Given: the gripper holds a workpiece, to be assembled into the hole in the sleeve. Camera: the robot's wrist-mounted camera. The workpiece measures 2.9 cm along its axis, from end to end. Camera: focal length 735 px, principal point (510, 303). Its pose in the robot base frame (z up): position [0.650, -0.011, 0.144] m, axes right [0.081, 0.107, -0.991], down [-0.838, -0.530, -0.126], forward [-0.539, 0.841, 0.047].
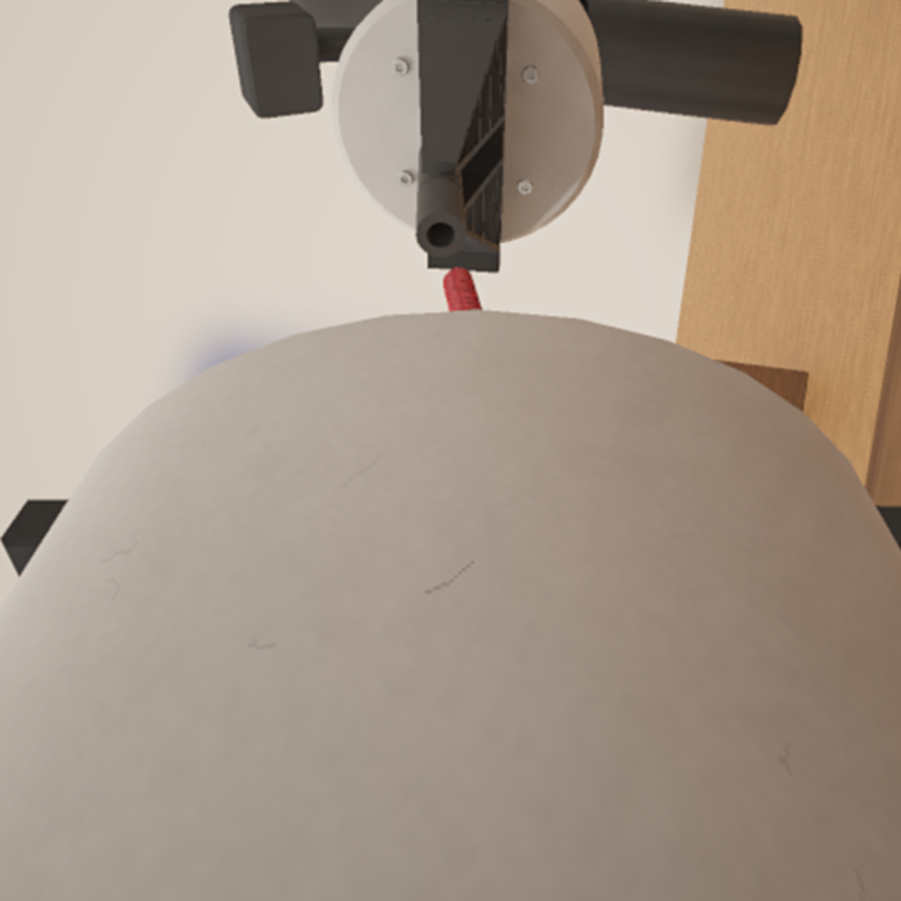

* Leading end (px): (457, 280)
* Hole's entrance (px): (440, 235)
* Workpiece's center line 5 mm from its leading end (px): (461, 295)
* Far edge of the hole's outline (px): (441, 247)
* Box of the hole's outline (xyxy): [426, 222, 455, 247]
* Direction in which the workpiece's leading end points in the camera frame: [-0.20, -0.55, 0.81]
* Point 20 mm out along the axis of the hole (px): (441, 282)
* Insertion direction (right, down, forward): [-0.09, -0.54, 0.83]
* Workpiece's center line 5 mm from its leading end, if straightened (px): (458, 295)
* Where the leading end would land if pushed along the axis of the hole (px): (454, 221)
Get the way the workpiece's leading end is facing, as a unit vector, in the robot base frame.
[0.01, 0.95, 0.31]
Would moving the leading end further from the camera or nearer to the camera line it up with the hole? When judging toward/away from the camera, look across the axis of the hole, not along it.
Further
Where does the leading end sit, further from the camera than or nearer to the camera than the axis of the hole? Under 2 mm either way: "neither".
Nearer
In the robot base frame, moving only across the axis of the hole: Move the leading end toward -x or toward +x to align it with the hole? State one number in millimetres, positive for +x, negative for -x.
-4
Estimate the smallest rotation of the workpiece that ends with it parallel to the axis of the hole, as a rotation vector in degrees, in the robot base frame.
[-7, 0, 1]
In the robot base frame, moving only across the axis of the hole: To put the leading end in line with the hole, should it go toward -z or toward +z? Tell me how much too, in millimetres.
+z, 3 mm
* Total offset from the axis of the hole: 4 mm
